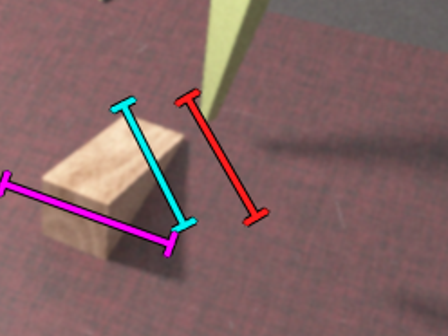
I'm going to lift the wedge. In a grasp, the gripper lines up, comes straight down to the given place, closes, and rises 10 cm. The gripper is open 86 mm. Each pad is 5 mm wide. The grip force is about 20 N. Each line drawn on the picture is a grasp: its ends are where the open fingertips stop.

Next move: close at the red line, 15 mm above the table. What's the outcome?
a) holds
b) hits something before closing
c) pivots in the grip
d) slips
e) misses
e
